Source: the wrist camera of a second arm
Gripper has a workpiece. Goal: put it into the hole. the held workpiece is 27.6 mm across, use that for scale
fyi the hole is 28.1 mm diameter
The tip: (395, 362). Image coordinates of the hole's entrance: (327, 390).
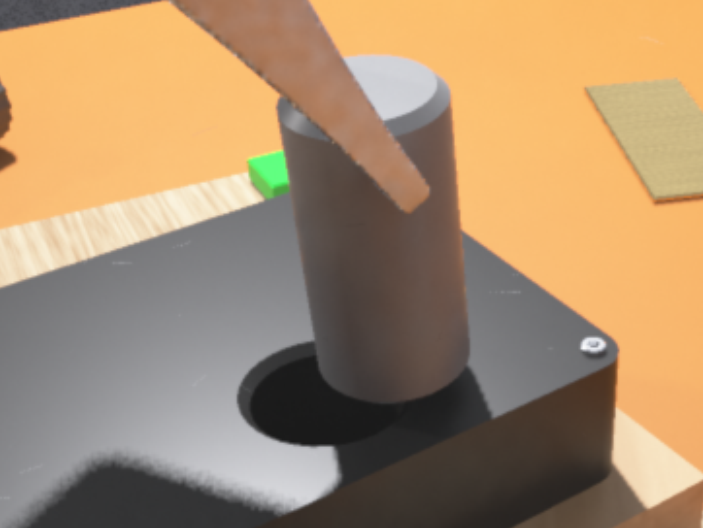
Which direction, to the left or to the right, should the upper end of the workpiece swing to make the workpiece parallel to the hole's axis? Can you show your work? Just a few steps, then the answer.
Tip at (395, 362)
50 mm back along its center line: (365, 114)
If it were straight, that would be at (379, 109)
The difference has a component of 14.4 px to the left
At about 6.3 px/mm, that's 14.4 / 6.3 = 2.3 mm
Its upper end leans asin(2.3 / 50) = 3° that way, so its tip points to the right
Final answer: Right
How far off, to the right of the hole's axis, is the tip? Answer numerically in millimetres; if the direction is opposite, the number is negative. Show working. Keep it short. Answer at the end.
Tip at (395, 362), hole at (327, 390)
Gap along the axis ≈ 3.0 mm
Pushed straight in, it lands at (396, 375)
Its miss has a component of 70.2 px to the right
Scale that way ≈ 5.53 px/mm
Offset = 70.2 / 5.53 = 12.7 mm
Final answer: 12.7
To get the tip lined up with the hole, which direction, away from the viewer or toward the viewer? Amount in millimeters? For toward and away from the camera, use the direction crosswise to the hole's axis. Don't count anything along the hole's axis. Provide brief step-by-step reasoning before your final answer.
Tip at (395, 362), hole at (327, 390)
Gap along the axis ≈ 3.0 mm
Pushed straight in, it lands at (396, 375)
Its miss has a component of 9.1 px away from the viewer
Scale that way ≈ 3.29 px/mm
Offset = 9.1 / 3.29 = 2.8 mm
Final answer: Toward, 2.8 mm
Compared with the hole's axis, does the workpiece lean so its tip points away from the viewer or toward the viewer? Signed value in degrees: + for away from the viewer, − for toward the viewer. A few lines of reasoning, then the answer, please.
If it were straight, the workpiece would be seen about 54° from end-on
It's seen about 52° from end-on
Its upper end leans 54 - 52 = 2° toward the viewer, so its tip points away from the viewer
Final answer: 2
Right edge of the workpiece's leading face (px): (459, 354)
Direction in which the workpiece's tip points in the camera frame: [0.04, 0.78, 0.62]
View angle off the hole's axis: 53°
